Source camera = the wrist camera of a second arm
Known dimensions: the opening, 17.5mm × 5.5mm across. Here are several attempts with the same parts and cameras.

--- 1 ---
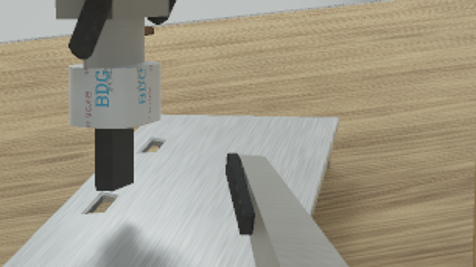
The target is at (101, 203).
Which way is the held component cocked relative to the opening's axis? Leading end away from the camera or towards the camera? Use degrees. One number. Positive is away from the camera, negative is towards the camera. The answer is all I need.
-8
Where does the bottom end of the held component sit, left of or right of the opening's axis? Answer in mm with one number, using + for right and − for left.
+5.0

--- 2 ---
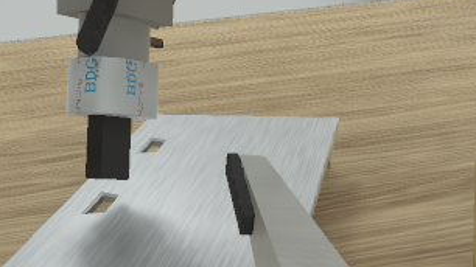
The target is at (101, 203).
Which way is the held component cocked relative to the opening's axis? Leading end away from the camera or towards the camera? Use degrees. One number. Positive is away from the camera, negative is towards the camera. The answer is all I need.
-19
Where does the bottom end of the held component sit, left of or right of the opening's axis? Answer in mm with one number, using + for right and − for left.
+3.0

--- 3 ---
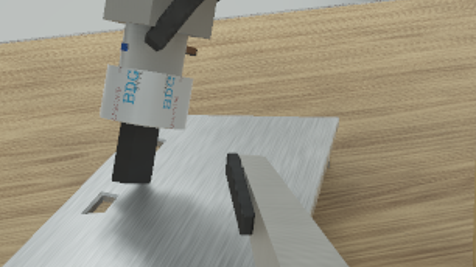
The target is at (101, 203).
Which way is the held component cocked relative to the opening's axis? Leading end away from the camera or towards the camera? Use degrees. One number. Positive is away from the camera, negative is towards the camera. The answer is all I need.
-13
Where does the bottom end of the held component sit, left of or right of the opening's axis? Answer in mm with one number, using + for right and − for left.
+10.5

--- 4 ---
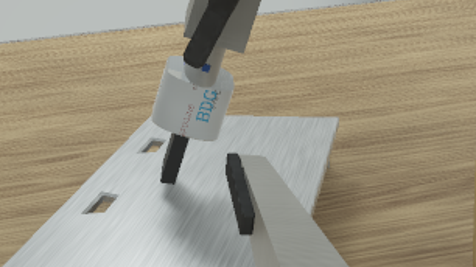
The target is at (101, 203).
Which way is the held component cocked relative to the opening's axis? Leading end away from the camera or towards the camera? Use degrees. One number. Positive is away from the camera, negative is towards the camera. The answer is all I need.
+4
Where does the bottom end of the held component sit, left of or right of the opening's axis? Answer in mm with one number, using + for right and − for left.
+22.1

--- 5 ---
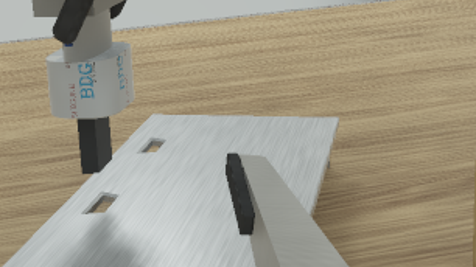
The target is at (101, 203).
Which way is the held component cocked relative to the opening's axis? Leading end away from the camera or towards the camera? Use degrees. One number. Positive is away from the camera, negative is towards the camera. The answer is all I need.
0
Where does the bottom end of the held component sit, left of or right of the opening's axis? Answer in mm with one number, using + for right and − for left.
0.0

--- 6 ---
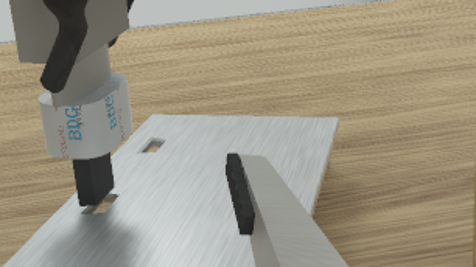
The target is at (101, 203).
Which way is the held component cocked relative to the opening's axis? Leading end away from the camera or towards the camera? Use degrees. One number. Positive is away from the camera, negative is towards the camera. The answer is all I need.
+5
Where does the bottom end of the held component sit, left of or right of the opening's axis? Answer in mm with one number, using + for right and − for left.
-0.7

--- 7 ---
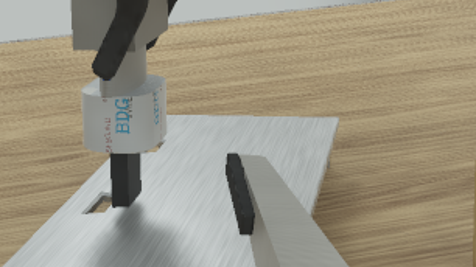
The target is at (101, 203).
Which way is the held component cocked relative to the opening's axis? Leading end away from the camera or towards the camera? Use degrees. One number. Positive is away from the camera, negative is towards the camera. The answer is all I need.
0
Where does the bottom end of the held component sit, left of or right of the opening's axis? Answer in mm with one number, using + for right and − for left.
+8.3

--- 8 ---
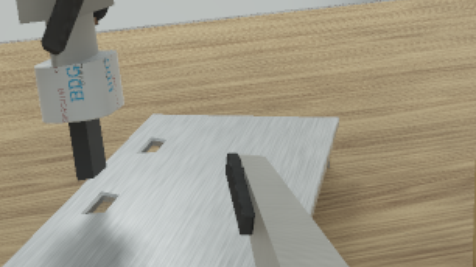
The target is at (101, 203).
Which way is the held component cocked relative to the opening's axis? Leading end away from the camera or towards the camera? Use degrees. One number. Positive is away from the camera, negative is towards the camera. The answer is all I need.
-5
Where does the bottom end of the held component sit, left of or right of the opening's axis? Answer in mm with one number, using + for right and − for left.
-1.9
